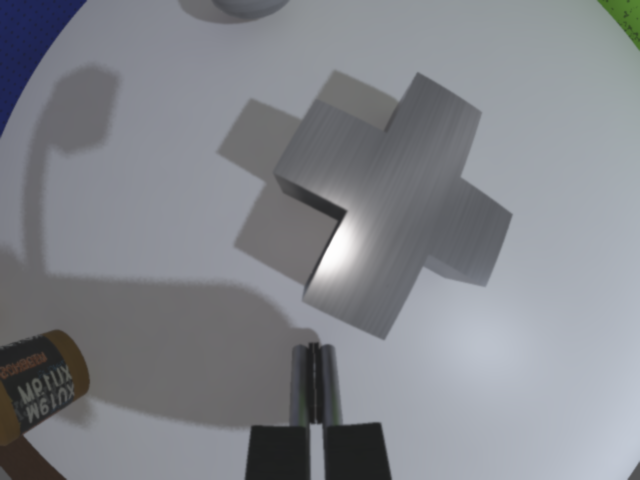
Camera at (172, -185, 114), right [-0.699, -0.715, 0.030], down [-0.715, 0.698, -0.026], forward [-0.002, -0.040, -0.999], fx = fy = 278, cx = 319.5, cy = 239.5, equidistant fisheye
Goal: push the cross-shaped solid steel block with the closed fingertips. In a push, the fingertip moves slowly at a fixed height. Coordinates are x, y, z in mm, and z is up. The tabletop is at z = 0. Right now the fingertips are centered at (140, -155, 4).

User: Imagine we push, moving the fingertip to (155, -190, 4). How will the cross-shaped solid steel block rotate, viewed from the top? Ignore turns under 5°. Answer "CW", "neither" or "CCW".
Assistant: neither

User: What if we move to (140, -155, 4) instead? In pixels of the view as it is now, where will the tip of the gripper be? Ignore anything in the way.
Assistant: (313, 354)
